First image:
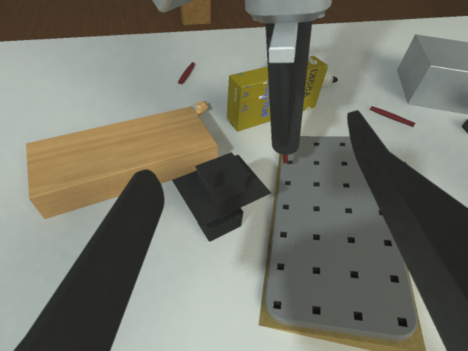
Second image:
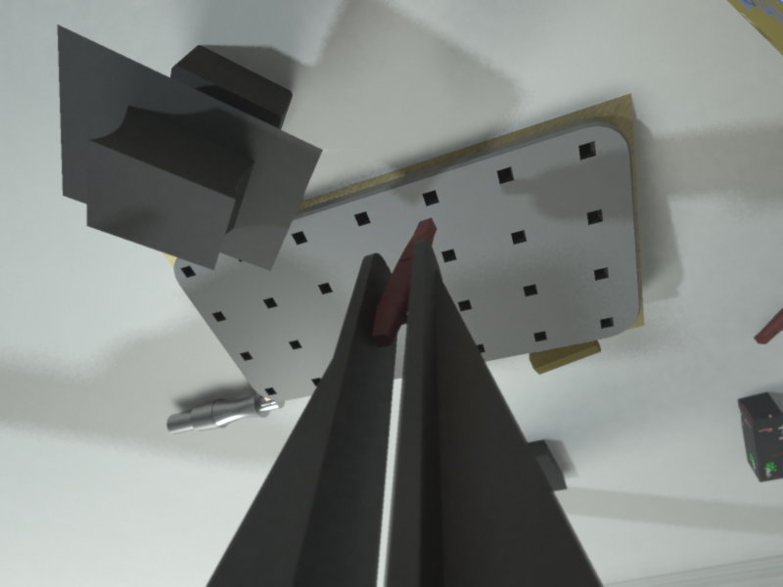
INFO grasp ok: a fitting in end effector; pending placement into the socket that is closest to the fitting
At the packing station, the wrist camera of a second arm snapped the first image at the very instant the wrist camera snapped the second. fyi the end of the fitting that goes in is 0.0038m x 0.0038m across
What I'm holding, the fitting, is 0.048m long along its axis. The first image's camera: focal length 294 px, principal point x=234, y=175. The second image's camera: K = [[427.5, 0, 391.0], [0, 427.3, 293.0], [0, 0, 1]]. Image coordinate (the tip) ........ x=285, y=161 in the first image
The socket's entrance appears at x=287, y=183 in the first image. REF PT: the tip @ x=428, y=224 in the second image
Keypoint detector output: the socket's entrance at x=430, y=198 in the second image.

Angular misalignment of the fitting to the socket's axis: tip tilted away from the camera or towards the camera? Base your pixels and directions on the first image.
Away
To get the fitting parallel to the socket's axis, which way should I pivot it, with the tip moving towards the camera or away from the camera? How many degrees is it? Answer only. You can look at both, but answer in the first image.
Towards, 11°
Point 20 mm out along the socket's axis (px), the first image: x=287, y=165
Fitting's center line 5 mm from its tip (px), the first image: x=285, y=157
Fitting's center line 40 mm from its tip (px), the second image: x=390, y=314
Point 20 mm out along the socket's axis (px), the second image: x=429, y=222
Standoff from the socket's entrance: 24.5 mm
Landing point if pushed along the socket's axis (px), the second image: x=429, y=194
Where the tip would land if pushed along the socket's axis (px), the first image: x=286, y=182
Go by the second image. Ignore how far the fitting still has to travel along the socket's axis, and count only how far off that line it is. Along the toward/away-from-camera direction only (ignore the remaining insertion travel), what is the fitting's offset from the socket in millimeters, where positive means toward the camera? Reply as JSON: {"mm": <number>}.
{"mm": 1.4}
